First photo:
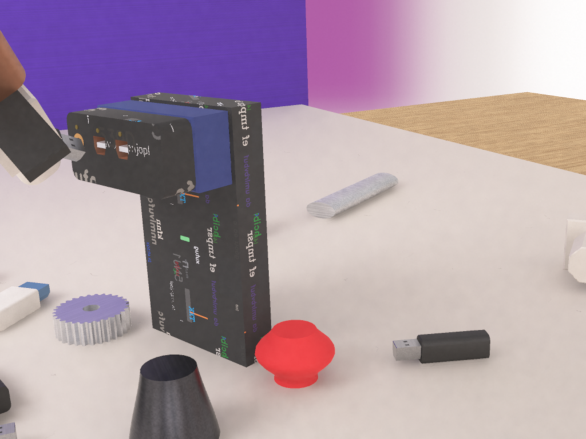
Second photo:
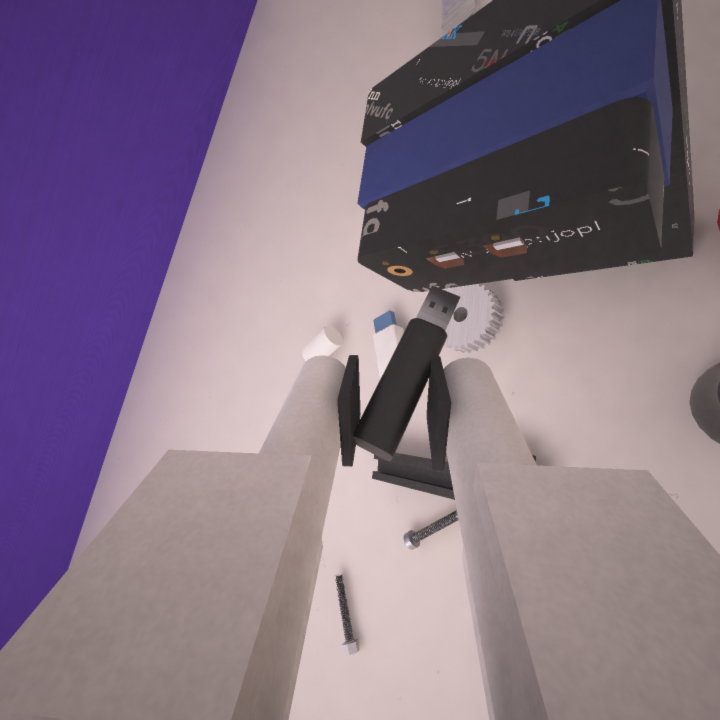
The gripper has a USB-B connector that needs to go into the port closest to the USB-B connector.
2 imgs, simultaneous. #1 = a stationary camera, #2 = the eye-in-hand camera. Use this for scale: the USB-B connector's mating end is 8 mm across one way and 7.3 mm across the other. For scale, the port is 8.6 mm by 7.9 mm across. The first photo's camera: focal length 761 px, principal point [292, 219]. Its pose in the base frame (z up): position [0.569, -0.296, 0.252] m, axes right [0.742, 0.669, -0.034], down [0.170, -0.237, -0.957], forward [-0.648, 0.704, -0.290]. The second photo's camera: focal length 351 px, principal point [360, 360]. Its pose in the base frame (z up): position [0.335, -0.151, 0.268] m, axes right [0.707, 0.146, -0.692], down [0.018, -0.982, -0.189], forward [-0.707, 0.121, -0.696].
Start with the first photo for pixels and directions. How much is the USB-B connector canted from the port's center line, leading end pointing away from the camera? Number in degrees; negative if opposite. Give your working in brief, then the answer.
Leading end at [79, 151]
10 mm back along its center line: [58, 146]
If it were straight, that would be at [59, 155]
The difference has a component of 0.3 px towards the camera
At about 1.22 px/mm, that's 0.3 / 1.22 = 0.2 mm
Its rear end leans asin(0.2 / 10) = 1° that way, so its leading end points away from the camera
Answer: +1
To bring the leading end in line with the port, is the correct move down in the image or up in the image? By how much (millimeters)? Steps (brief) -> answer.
Leading end at [79, 151], port at [99, 145]
Gap along the axis ≈ 10.2 mm
Pushed straight in, it lands at [99, 147]
Its miss has a component of 1.7 px down in the image
Scale that way ≈ 2.29 px/mm
Offset = 1.7 / 2.29 = 0.7 mm
Answer: 0.7 mm up
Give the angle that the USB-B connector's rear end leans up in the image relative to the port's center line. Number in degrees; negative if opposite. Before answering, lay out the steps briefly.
Leading end at [79, 151]
10 mm back along its center line: [58, 146]
If it were straight, that would be at [59, 155]
The difference has a component of 9.4 px up in the image
At about 2.4 px/mm, that's 9.4 / 2.4 = 3.9 mm
Its rear end leans asin(3.9 / 10) = 23° that way, so its leading end points down in the image
Answer: +23
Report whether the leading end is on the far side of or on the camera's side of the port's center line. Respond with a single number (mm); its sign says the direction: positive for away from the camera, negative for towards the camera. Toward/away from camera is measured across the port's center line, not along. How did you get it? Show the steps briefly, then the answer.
The first photo: leading end at [79, 151], port at [99, 145]
The second photo: leading end at [443, 297], port at [447, 261]
Let g be the gap along the axis, d the offset away from the first photo's camera, and s the offset downward in the first photo
s ≈ 0.7 mm
In the first photo it looks 8.8 mm out along the axis: 0.84 g + 0.54 d = 8.8
In the second photo it looks 0.3 mm across the axis (right is positive): -0.7 d + 0.72 s = 0.3
Solving: g = 10.3 mm, d = 0.3 mm
Answer: +0.3
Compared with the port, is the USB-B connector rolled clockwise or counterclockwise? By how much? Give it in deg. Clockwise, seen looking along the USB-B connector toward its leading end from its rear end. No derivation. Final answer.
39° clockwise
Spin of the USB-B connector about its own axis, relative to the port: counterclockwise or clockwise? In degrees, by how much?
39° clockwise
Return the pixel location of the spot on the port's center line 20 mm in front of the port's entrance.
[59, 153]
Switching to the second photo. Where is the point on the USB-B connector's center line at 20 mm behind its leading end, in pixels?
[414, 358]
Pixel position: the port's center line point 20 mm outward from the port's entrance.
[438, 332]
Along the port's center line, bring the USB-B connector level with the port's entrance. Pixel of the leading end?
[448, 262]
